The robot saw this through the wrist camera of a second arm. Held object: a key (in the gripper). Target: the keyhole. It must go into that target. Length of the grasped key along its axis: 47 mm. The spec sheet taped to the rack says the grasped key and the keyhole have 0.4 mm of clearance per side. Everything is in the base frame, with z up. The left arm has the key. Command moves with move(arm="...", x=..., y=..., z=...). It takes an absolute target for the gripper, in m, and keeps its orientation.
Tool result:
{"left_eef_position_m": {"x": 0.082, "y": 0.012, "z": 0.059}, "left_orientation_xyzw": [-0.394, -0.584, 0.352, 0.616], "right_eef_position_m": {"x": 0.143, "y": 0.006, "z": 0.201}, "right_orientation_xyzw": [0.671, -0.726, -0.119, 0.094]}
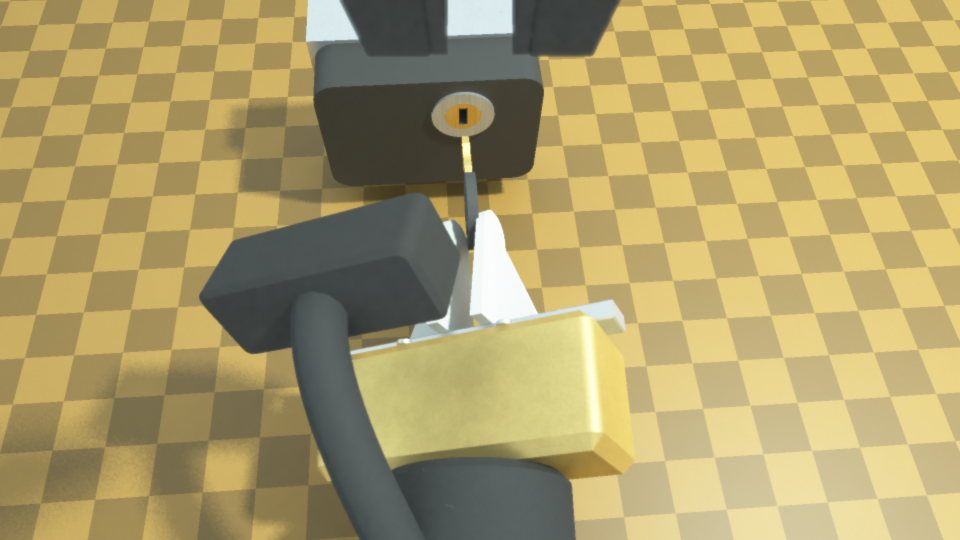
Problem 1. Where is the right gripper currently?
{"x": 0.143, "y": 0.006, "z": 0.201}
